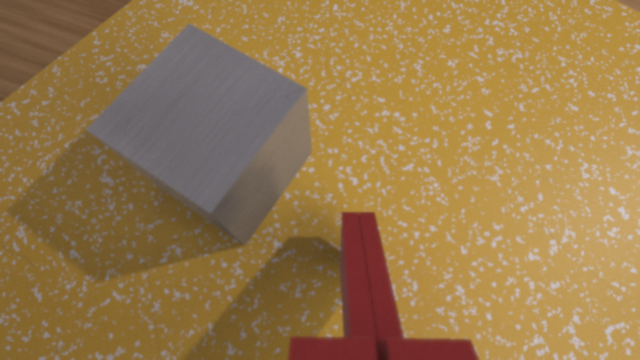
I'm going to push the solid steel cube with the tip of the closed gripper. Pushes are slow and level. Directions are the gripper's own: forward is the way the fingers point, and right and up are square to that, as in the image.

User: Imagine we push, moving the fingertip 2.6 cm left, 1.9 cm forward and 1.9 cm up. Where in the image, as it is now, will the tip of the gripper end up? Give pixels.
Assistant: (279, 160)

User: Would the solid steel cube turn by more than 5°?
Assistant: Yes

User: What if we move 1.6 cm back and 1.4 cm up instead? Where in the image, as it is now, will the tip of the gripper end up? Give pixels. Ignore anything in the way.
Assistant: (363, 230)
